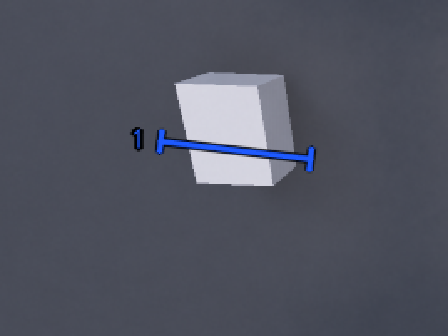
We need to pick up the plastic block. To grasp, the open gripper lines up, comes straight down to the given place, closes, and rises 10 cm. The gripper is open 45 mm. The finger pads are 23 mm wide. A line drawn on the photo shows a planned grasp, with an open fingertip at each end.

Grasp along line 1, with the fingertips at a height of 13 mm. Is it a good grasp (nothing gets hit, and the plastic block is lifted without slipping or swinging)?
Yes.
